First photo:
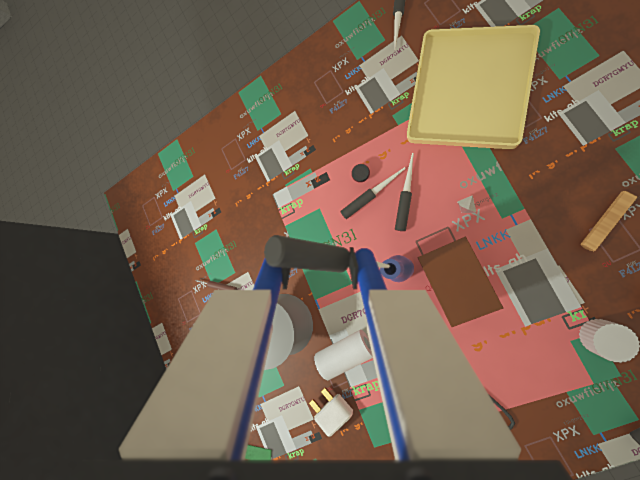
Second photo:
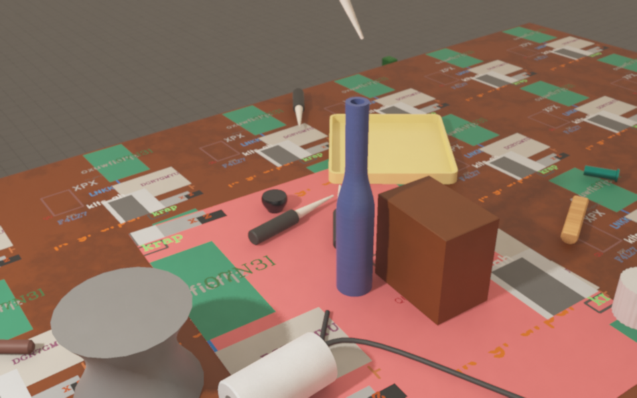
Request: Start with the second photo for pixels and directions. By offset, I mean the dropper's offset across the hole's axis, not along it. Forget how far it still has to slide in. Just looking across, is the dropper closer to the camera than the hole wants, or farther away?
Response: farther away
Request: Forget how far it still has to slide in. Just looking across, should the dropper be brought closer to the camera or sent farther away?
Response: closer
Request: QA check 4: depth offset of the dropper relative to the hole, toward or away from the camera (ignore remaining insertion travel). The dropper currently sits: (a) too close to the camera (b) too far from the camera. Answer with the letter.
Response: b
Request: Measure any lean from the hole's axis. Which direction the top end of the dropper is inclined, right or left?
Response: It is inclined to the left.
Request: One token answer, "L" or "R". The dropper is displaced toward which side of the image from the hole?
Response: R
